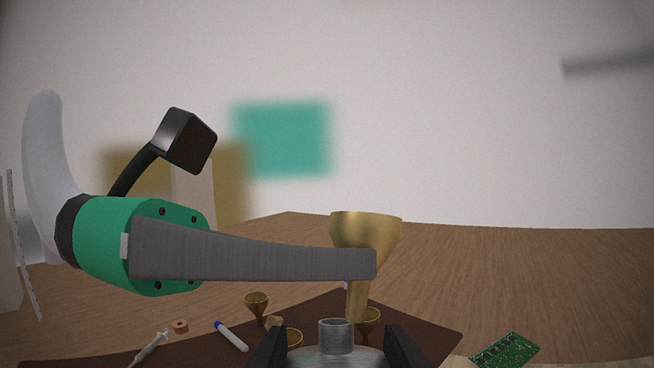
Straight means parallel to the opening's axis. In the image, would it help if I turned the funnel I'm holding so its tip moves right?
Yes

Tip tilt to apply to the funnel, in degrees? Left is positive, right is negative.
-7°

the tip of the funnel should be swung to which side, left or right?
right

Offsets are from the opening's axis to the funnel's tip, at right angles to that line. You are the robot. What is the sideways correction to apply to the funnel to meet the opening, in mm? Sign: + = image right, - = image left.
-9.5 mm
